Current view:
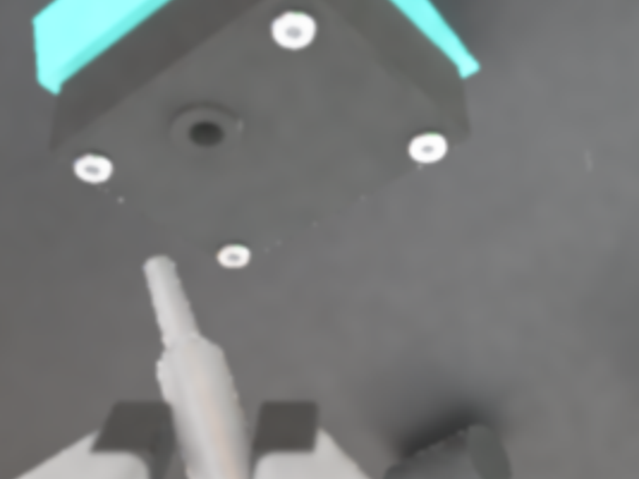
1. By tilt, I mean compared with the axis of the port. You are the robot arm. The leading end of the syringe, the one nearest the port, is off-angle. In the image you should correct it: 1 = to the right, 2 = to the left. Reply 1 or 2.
1
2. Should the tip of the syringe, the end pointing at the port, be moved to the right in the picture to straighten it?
Yes
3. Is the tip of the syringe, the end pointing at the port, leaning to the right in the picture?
No
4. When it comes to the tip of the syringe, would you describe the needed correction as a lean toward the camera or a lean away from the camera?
Toward
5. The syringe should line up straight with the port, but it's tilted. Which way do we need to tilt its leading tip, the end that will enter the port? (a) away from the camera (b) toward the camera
b
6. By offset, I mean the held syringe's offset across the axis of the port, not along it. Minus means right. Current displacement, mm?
6.0 mm
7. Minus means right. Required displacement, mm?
-6.0 mm
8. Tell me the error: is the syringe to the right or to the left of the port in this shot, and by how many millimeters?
To the left, 6.0 millimeters
